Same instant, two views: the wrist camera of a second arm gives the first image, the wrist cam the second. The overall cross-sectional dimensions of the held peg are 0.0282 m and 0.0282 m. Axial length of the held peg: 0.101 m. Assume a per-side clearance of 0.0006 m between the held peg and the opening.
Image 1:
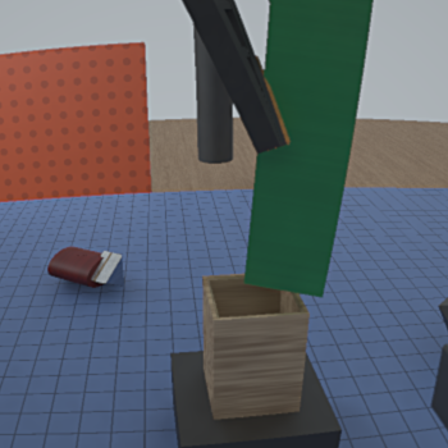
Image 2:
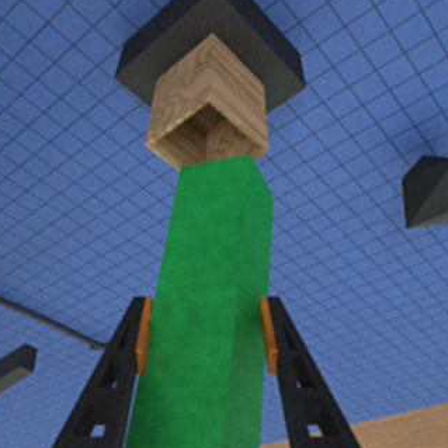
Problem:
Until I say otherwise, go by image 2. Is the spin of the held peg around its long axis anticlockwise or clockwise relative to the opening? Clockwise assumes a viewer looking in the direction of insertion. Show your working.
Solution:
Across its tip, its midline runs from [195, 188] to [262, 177]
Matched to the opening, that would run from [202, 194] to [256, 169]
So it's rolled about 20° clockwise
Answer: Clockwise
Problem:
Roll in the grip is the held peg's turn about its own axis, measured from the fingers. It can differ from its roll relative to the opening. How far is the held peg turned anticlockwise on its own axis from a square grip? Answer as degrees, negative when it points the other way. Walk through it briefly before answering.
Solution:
Across its tip, its midline runs from [195, 188] to [262, 177]
Square in the fingers, that would run from [192, 179] to [264, 186]
So it's rolled about 23° anticlockwise
Answer: 23
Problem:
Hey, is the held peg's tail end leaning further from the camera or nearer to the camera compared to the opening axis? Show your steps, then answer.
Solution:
If it were straight, the held peg would be seen about 45° from end-on
It's seen about 53° from end-on
Its tail end leans 53 - 45 = 8° further from the camera, so its tip points nearer to the camera
Answer: Further
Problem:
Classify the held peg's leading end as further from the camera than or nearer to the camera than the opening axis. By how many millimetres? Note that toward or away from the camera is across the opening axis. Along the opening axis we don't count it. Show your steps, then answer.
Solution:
Image 2: tip at [228, 182], opening at [206, 147]
Image 1: tip at [287, 268], opening at [253, 293]
Let g be the gap along the axis, d the offset away from image 2's camera, and s the offset to the right in image 2
s ≈ 8.7 mm
In image 2 it looks 13.1 mm out along the axis: 0.65 g + 0.76 d - 0.03 s = 13.1
In image 1 it looks 9.6 mm out along the axis: 0.88 g - 0.25 d + 0.41 s = 9.6
Solving: g = 9.5 mm, d = 9.4 mm
Answer: Further, 9.4 mm
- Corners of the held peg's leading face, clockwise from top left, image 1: [256, 242], [327, 255], [322, 297], [243, 283]
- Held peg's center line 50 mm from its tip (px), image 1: [306, 142]
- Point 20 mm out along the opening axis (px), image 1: [254, 244]
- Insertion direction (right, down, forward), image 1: [0.02, 0.88, 0.48]
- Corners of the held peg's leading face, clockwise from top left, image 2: [180, 166], [250, 153], [273, 198], [209, 207]
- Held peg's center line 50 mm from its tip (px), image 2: [213, 301]
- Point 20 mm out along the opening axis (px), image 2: [204, 184]
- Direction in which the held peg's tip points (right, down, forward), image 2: [0.12, -0.80, 0.58]
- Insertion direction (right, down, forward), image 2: [0.03, -0.72, 0.69]
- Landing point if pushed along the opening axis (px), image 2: [228, 166]
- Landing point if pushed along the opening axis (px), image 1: [286, 291]
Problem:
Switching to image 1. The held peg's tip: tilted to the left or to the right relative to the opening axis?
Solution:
Left
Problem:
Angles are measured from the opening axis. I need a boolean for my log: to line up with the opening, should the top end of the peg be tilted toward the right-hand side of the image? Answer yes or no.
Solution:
no
